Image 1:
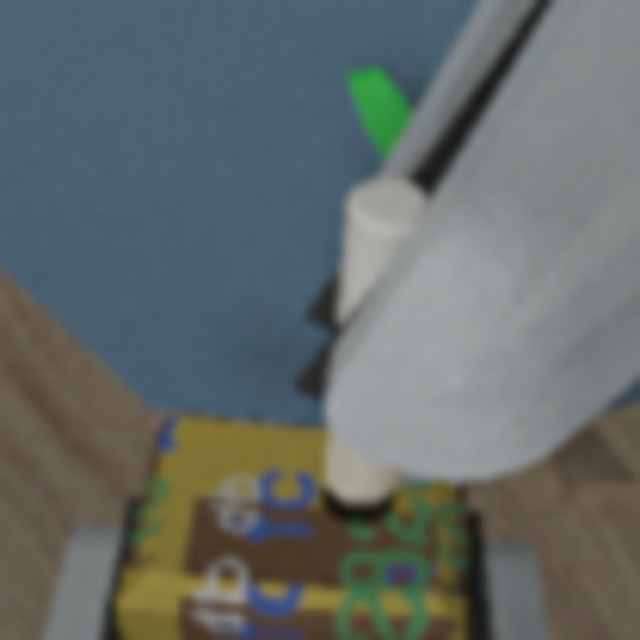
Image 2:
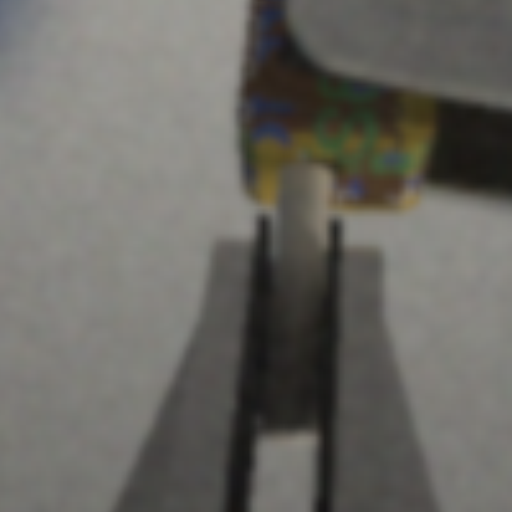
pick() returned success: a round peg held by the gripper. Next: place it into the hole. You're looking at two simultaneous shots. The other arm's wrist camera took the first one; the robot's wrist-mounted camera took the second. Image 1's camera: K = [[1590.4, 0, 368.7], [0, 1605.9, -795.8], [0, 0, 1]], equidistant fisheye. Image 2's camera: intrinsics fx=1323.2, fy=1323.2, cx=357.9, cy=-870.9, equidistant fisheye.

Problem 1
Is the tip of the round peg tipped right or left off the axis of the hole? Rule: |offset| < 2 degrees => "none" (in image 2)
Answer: none
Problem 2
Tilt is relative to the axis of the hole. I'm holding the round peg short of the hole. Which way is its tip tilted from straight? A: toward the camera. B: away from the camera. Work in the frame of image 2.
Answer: B
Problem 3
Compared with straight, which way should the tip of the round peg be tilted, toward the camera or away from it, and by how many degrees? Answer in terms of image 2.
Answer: Toward the camera, 3°
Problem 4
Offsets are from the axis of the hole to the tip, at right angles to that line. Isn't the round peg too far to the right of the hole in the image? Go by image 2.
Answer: No
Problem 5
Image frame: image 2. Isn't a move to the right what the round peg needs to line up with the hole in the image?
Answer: Yes
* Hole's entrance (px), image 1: [359, 497]
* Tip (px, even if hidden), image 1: [360, 478]
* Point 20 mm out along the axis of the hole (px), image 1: [363, 318]
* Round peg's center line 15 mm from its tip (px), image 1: [374, 350]
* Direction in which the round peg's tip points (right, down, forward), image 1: [-0.06, 0.98, 0.16]
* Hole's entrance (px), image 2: [321, 168]
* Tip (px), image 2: [304, 169]
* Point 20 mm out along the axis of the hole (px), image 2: [308, 351]
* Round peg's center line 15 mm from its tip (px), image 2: [296, 303]
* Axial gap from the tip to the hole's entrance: 0 mm
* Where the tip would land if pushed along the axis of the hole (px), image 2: [304, 167]
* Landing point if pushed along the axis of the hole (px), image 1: [360, 480]
